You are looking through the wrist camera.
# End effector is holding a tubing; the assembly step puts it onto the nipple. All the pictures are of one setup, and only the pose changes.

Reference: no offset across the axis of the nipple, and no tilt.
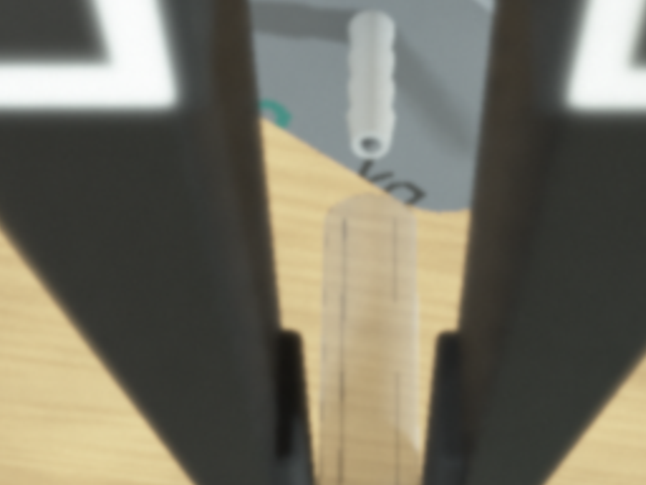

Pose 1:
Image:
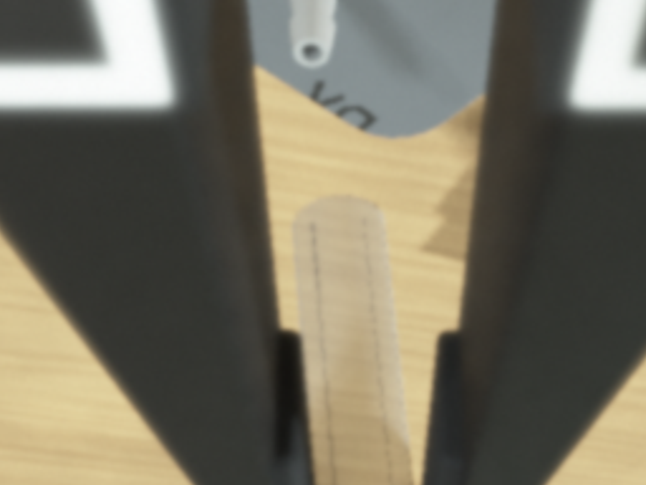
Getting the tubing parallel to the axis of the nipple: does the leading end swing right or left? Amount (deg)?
5 degrees right
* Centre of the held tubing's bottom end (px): (337, 223)

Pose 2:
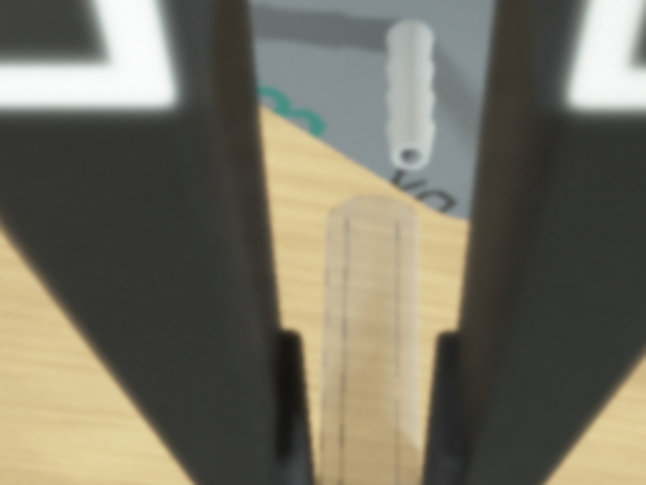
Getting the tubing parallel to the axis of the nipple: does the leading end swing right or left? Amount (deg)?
0 degrees
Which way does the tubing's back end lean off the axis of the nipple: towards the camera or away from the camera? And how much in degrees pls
0 degrees
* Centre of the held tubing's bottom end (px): (372, 222)

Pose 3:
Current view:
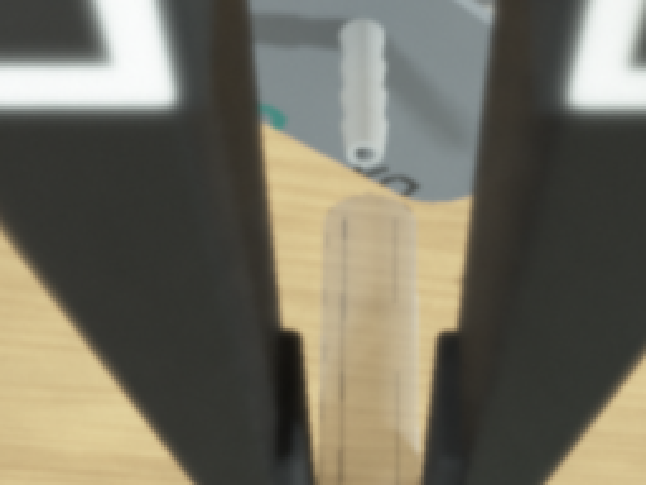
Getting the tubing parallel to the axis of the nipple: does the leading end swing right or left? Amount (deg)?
1 degree left
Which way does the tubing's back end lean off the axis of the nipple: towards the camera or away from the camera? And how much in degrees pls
3 degrees towards
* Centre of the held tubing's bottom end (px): (370, 222)

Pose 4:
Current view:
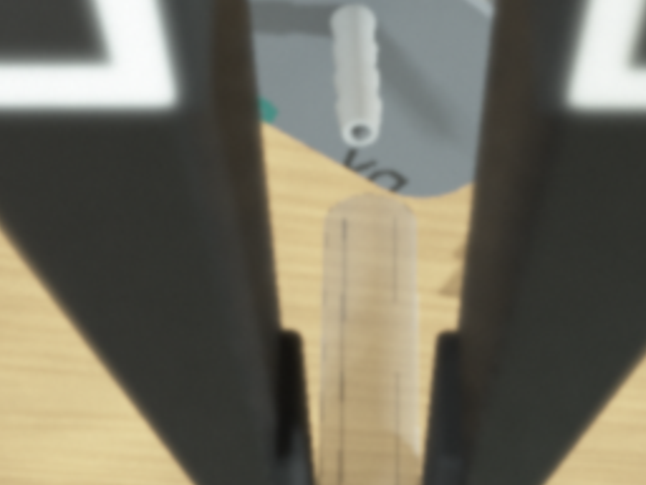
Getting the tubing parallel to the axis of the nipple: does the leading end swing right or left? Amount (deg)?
4 degrees left
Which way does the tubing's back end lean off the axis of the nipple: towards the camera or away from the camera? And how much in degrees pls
0 degrees
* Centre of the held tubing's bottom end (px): (370, 222)

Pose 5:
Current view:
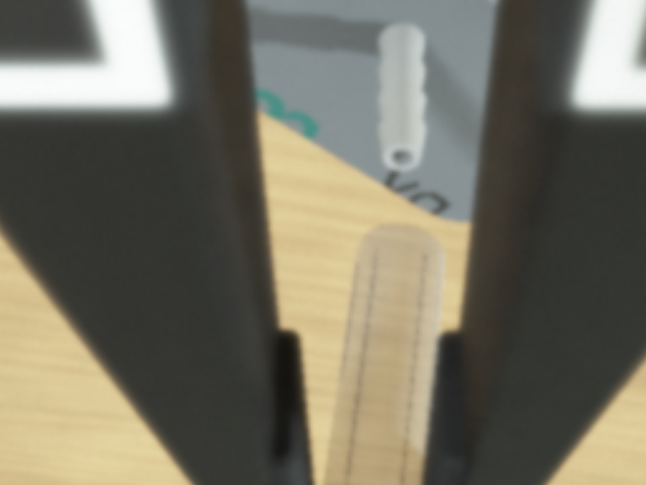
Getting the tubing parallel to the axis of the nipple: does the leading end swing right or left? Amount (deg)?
5 degrees left
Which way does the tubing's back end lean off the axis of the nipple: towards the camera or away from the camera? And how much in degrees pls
9 degrees towards
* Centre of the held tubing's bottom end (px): (400, 255)

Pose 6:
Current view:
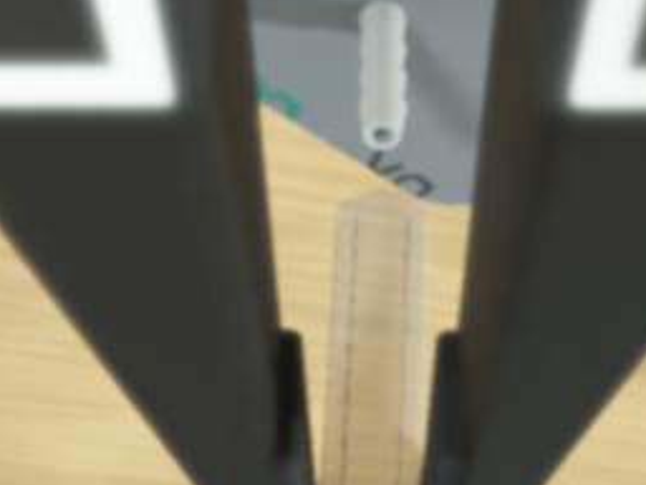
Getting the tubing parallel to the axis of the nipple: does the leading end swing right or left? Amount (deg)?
2 degrees left
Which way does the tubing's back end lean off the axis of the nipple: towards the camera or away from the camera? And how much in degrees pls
1 degree away
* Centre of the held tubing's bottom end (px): (382, 219)

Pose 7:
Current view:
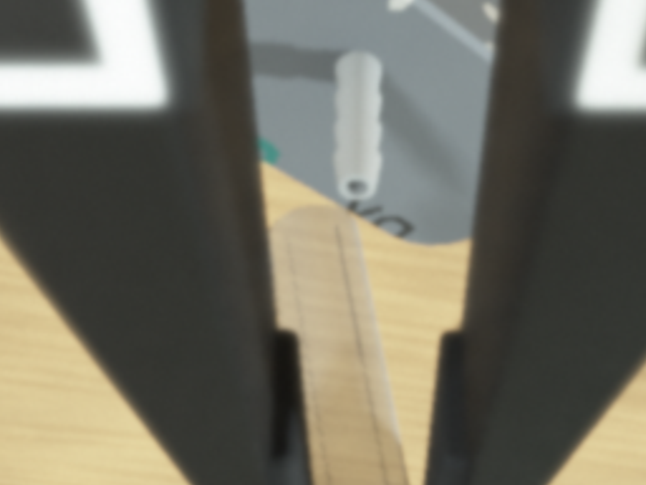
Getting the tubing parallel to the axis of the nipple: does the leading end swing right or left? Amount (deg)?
10 degrees right
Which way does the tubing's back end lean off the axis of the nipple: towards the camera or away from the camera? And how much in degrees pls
3 degrees towards
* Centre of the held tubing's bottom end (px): (312, 234)
